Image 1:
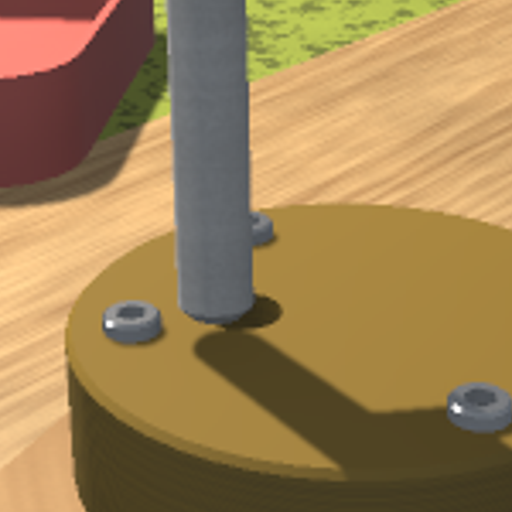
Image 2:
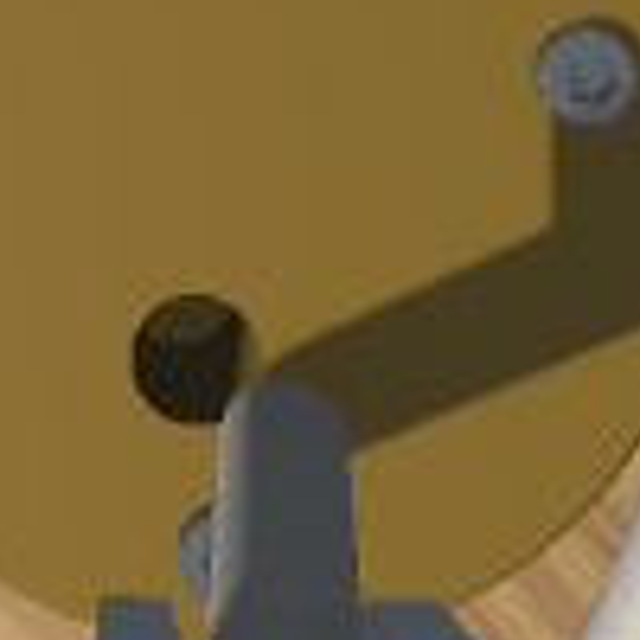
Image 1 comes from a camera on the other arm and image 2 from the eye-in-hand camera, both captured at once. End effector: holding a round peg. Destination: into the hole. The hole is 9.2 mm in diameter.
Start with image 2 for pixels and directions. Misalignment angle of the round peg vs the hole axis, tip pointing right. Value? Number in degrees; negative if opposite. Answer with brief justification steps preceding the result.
Tip at (283,433)
20 mm back along its center line: (284,569)
If it were straight, that would be at (329,573)
The difference has a component of 41.4 px left
At about 17.11 px/mm, that's 41.4 / 17.11 = 2.4 mm
Its rear end leans asin(2.4 / 20) = 7° that way, so its tip points right
=> +7
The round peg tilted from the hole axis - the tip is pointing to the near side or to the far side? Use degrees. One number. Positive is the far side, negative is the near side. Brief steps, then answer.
If it were straight, the round peg would be seen about 23° from end-on
It's seen about 21° from end-on
Its rear end leans 23 - 21 = 2° to the near side, so its tip points to the far side
=> +2
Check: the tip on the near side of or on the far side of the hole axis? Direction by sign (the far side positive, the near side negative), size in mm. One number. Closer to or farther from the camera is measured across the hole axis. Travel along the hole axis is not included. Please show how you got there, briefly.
Image 2: tip at (283,433), hole at (196,360)
Image 1: tip at (216,314), hole at (242,311)
Let g be the gap along the axis, d the offset away from image 2's camera, and s the offset to the right in image 2
s ≈ 4.4 mm
In image 2 it looks 5.7 mm out along the axis: 0.36 g + 0.93 d - 0.04 s = 5.7
In image 1 it looks -0.4 mm out along the axis: 0.89 g - 0.19 d - 0.42 s = -0.4
Solving: g = 2.7 mm, d = 5.3 mm
=> +5.3
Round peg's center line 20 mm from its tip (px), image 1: (210,140)
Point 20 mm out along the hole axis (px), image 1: (240,150)
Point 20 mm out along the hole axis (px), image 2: (226,484)
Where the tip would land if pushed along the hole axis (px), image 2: (278,417)
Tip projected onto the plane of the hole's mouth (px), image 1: (216,336)
